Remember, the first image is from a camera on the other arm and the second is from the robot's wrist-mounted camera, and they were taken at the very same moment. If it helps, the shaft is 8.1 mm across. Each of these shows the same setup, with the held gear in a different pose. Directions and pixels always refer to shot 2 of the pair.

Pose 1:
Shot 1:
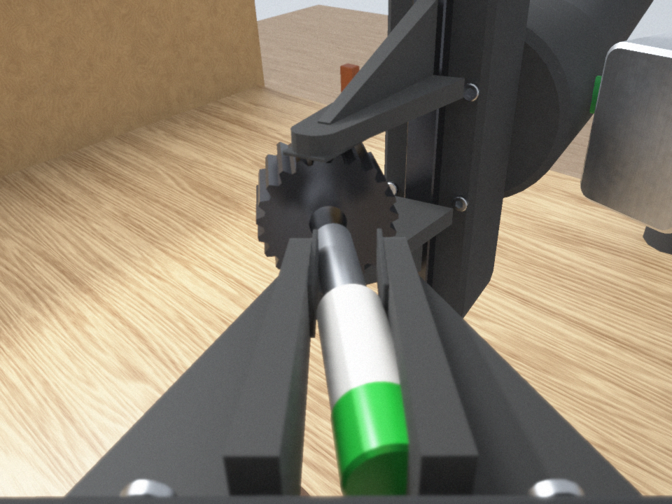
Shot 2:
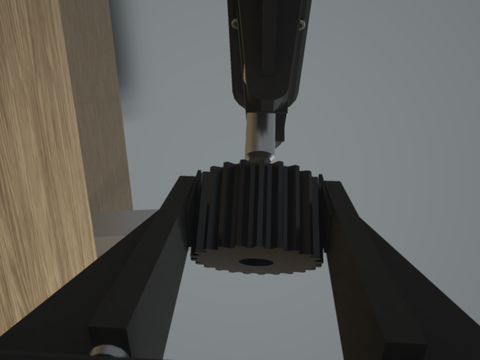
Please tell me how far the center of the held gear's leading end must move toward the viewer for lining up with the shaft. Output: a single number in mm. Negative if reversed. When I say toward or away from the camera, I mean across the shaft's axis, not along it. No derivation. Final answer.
0
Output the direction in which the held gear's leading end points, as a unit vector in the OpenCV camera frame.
[0.05, -0.92, 0.40]
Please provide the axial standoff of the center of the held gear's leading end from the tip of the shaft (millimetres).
7

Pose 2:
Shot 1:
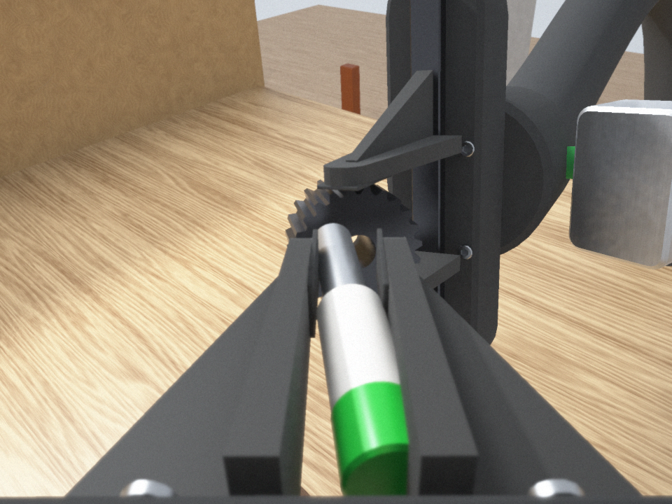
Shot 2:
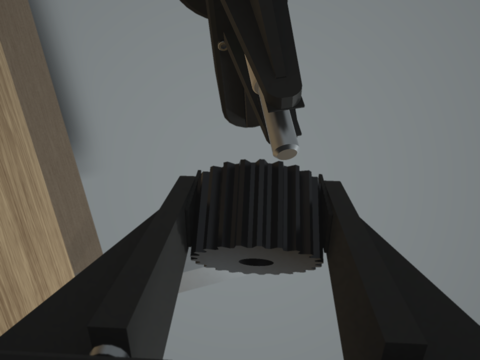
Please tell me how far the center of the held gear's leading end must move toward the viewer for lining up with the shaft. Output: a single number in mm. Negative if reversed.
-9
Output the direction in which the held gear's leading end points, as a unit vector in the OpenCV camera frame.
[0.05, -0.92, 0.40]
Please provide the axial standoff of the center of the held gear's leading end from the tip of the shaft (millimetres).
13

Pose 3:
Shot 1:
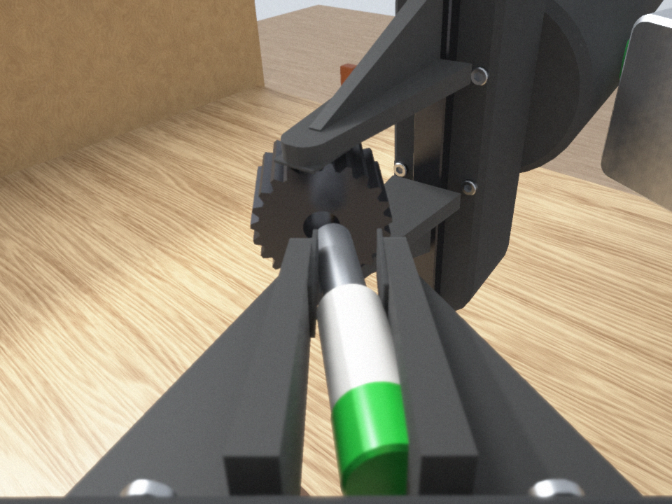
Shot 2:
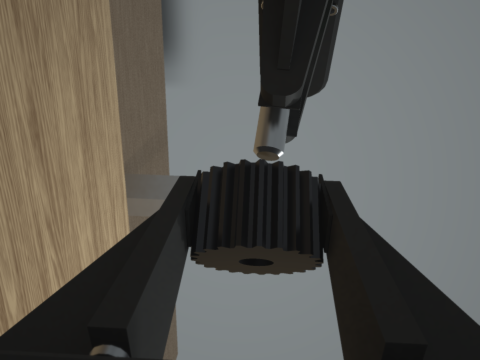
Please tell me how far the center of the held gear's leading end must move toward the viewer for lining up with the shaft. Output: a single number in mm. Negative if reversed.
1
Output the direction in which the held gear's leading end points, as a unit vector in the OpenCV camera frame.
[0.05, -0.92, 0.40]
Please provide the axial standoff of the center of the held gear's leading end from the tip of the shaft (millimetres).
8

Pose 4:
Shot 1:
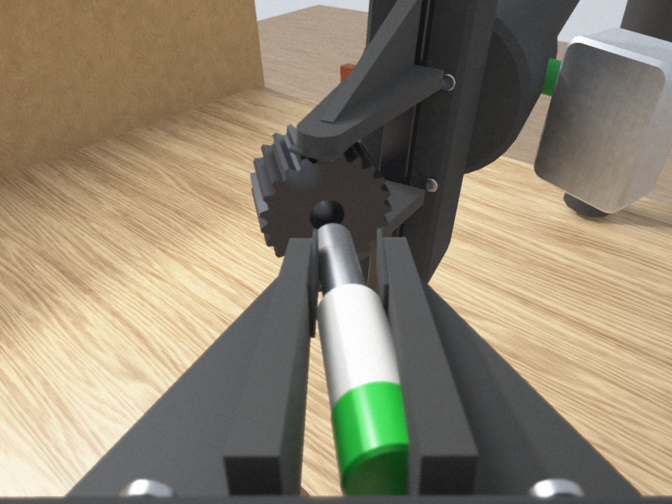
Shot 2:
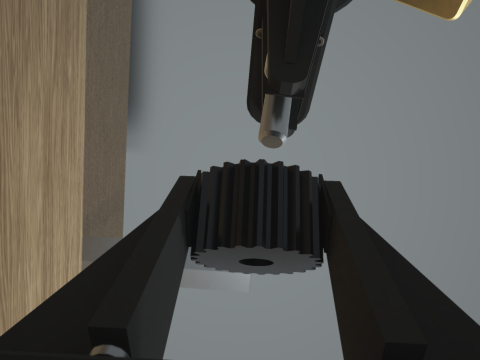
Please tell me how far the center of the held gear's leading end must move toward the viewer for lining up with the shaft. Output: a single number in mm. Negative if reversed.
-1
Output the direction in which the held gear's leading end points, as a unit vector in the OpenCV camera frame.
[0.05, -0.92, 0.40]
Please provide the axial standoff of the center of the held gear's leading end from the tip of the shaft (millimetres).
15

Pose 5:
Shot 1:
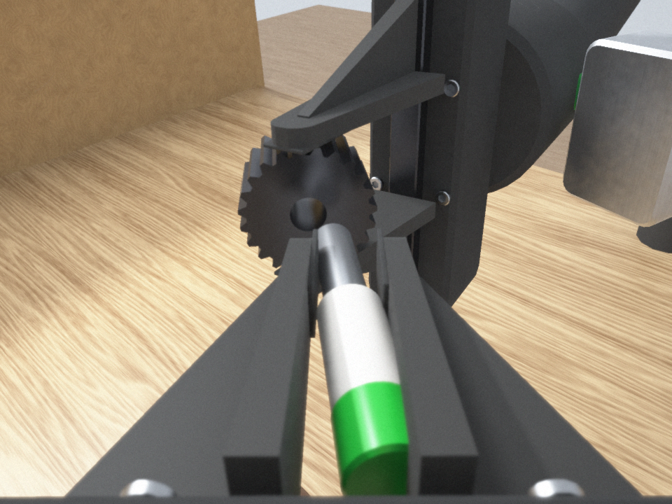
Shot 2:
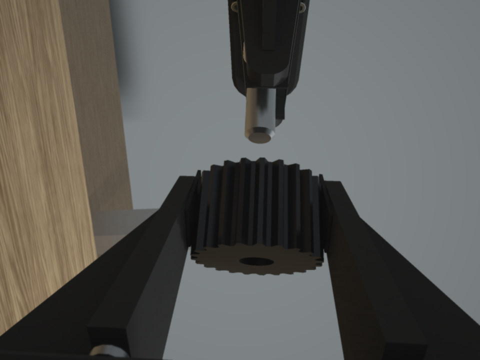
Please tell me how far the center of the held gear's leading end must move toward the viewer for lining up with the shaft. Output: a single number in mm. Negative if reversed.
4
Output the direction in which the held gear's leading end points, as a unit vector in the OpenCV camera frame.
[0.05, -0.91, 0.42]
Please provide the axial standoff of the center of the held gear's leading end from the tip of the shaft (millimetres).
12

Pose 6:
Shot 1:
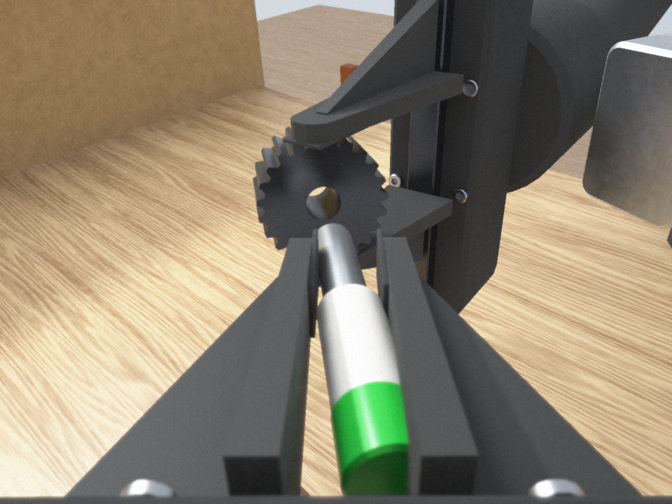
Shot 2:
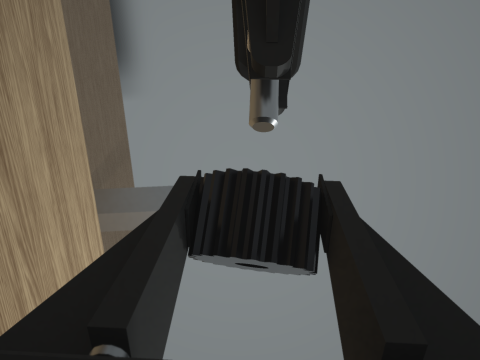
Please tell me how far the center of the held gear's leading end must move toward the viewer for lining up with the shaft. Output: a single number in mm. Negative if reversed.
0
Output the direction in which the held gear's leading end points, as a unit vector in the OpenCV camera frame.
[0.14, -0.95, 0.28]
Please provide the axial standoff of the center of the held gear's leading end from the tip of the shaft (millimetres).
18
